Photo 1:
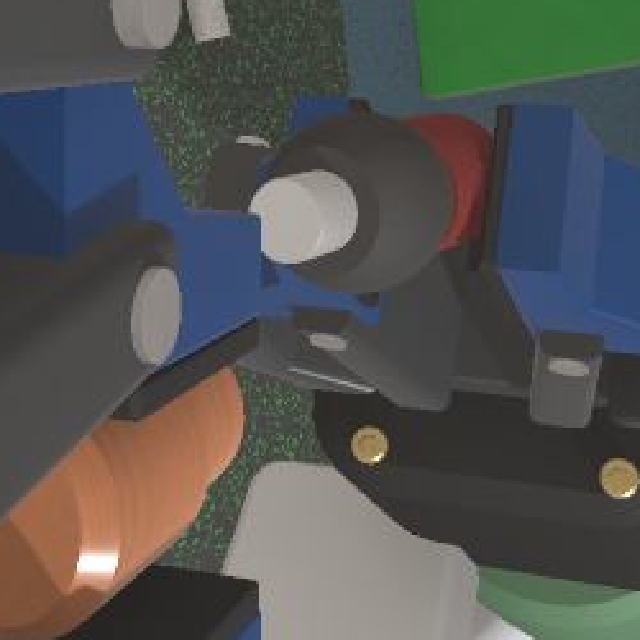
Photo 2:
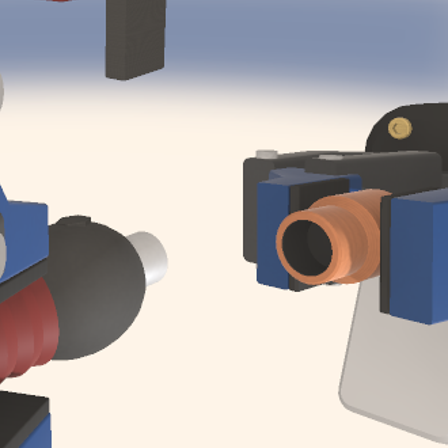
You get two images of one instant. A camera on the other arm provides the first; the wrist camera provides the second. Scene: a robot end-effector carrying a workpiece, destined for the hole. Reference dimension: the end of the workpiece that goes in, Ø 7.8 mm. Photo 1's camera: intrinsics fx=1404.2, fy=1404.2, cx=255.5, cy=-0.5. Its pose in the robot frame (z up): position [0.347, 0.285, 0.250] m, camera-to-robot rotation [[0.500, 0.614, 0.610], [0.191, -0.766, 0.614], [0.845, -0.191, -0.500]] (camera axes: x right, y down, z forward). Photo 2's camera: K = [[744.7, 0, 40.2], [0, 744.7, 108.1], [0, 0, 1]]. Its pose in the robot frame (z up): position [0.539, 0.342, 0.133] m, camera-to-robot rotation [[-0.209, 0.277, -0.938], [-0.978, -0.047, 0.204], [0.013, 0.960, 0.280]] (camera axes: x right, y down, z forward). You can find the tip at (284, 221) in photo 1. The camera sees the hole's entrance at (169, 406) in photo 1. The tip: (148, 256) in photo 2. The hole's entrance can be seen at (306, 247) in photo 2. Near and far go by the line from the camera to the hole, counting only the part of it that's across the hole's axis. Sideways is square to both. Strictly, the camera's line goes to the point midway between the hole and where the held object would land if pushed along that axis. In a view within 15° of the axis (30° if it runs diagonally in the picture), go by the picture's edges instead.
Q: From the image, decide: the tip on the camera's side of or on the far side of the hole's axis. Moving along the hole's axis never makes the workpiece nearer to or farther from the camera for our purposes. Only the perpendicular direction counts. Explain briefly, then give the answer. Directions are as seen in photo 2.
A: Photo 2: tip at (148, 256), hole at (306, 247)
Photo 1: tip at (284, 221), hole at (169, 406)
Let g be the gap along the axis, d the offset away from photo 2's camera, and s the offset downward in photo 2
s ≈ -4.1 mm
In photo 2 it looks 21.8 mm out along the axis: 0.56 g + 0.83 d + 0.02 s = 21.8
In photo 1 it looks -8.3 mm across the axis (down is positive): -0.58 d + 0.81 s = -8.3
Solving: g = 26.4 mm, d = 8.6 mm
Answer: Far side

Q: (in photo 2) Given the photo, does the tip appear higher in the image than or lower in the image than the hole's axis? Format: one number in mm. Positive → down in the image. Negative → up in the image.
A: -4.1

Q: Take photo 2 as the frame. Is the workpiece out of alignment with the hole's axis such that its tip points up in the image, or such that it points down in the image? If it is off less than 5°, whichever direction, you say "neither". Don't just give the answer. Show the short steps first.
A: Tip at (148, 256)
20 mm back along its center line: (45, 298)
If it were straight, that would be at (43, 278)
The difference has a component of 19.8 px down in the image
At about 7.77 px/mm, that's 19.8 / 7.77 = 2.5 mm
Its rear end leans asin(2.5 / 20) = 7° that way, so its tip points up in the image
Answer: Up

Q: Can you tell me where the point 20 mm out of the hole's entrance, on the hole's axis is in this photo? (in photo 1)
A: (268, 343)

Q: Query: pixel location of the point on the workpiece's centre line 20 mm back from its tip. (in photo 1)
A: (375, 196)

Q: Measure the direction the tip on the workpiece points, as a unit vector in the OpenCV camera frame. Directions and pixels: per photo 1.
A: [-0.48, -0.01, -0.88]

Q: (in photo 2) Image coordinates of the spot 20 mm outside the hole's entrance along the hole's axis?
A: (227, 267)

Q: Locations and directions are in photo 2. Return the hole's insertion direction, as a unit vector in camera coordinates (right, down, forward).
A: [0.79, -0.03, 0.62]

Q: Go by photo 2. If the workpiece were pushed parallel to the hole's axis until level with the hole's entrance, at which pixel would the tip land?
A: (256, 233)

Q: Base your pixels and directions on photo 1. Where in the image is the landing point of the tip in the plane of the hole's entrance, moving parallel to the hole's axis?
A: (158, 274)

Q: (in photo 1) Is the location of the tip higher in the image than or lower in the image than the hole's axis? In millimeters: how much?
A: 8.7 mm higher

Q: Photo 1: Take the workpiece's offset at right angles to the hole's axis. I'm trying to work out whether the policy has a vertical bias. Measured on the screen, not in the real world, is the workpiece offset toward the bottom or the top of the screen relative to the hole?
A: Top

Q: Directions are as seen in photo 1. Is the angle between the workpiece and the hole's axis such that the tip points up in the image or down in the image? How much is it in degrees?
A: 4° up

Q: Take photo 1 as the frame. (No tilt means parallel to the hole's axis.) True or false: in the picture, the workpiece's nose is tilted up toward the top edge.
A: True
